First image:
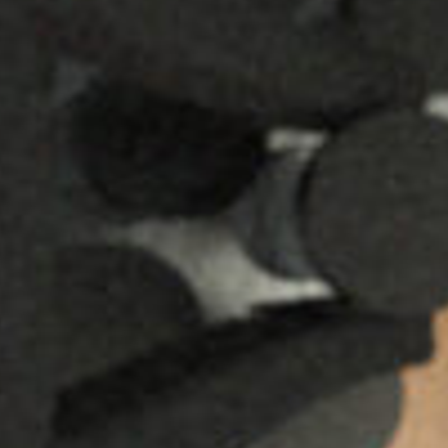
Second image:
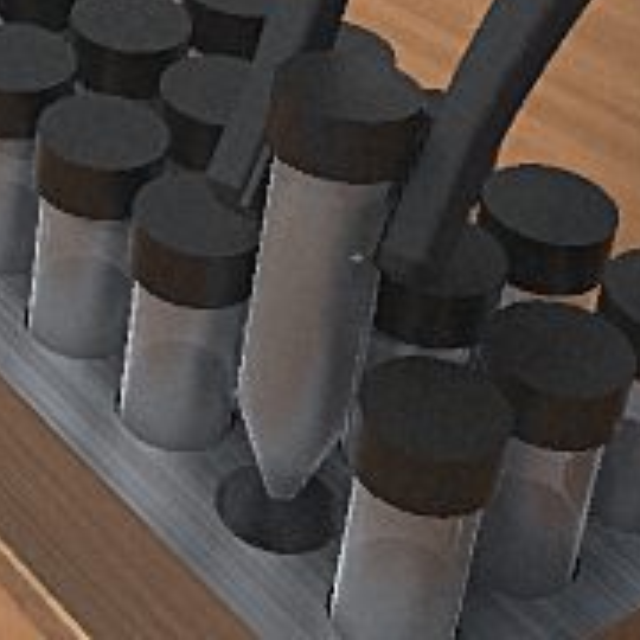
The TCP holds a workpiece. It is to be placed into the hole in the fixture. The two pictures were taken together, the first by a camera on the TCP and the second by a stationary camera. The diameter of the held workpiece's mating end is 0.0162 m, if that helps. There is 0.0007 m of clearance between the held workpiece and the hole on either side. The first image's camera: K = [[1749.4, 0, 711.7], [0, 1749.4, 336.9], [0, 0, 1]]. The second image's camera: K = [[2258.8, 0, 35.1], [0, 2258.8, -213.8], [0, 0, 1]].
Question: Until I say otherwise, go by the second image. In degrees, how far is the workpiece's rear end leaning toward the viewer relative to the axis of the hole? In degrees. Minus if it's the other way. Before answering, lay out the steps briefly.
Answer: If it were straight, the workpiece would be seen about 48° from end-on
It's seen about 54° from end-on
Its rear end leans 54 - 48 = 6° away from the viewer, so its tip points toward the viewer
Answer: -6
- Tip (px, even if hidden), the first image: (300, 215)
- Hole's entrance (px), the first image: (298, 214)
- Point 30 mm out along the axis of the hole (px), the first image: (368, 202)
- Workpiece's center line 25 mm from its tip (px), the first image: (337, 214)
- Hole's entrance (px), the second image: (278, 507)
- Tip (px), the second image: (281, 491)
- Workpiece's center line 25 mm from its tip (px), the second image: (307, 335)
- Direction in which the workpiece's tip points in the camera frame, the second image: [-0.10, 0.94, 0.33]
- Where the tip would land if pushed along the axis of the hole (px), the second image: (278, 505)
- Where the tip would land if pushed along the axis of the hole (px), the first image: (295, 216)
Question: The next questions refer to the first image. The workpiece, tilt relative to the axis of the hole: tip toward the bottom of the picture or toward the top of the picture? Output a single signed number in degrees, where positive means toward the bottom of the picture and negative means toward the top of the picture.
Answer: -1
